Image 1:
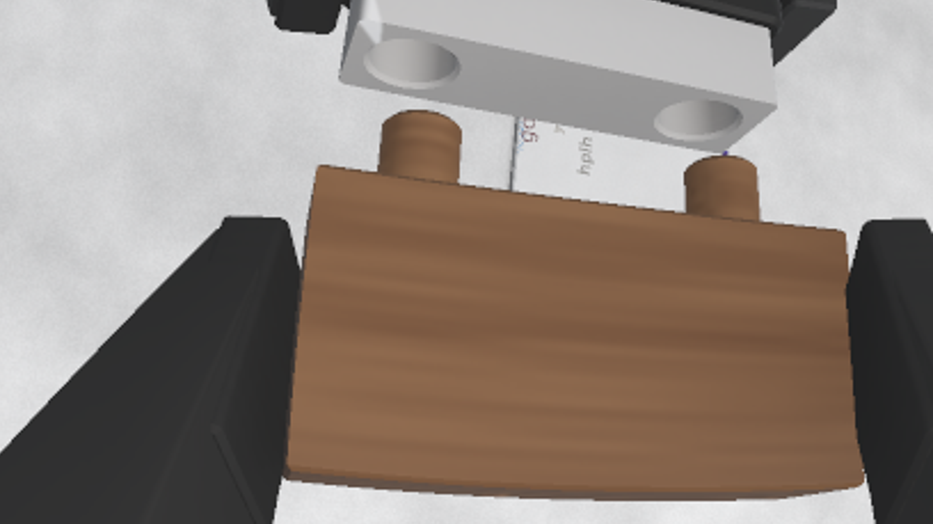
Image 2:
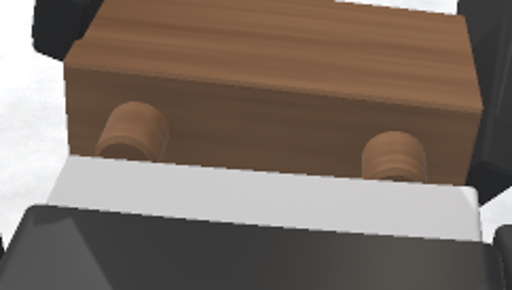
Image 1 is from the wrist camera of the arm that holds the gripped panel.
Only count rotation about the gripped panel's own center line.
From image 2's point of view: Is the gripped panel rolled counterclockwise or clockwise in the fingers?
Counterclockwise
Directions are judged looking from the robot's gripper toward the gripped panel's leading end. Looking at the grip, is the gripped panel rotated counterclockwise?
No
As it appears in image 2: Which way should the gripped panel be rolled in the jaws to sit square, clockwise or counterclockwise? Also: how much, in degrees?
Clockwise, 18 deg
